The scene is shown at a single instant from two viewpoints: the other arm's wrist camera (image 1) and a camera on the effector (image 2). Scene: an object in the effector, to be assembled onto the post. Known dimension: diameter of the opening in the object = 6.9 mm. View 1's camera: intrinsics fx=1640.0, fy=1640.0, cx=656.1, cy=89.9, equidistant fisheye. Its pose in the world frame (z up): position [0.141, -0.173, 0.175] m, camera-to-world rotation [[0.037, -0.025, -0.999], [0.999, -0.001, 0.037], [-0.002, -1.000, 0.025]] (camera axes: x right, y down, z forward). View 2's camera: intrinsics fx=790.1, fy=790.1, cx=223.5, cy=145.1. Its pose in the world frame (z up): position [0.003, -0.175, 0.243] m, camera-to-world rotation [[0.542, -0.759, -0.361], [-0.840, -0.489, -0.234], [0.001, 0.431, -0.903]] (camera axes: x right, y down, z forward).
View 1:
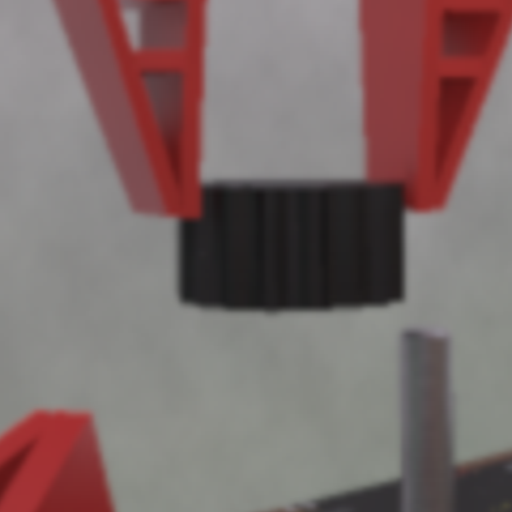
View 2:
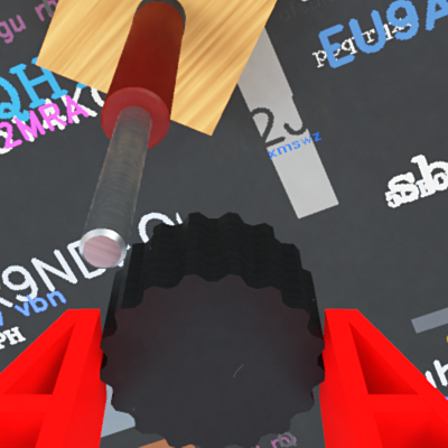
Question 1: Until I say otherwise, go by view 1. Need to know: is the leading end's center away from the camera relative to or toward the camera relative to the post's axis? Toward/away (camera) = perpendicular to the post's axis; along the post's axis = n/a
Toward
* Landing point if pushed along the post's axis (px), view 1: x=292, y=331
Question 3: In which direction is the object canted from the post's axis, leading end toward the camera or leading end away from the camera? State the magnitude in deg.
0°
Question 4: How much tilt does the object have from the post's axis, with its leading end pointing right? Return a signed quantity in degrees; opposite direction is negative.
0
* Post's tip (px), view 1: x=425, y=328
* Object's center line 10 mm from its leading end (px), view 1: x=290, y=216
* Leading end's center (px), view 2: x=213, y=298
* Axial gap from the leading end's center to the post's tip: 3.8 mm
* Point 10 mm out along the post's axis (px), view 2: x=91, y=295
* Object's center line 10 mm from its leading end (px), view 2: x=212, y=346
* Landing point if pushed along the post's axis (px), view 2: x=213, y=282
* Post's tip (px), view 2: x=102, y=251
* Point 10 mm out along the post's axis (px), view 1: x=424, y=246
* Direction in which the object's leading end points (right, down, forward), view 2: [0.00, -0.43, 0.90]
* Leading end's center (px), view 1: x=292, y=299
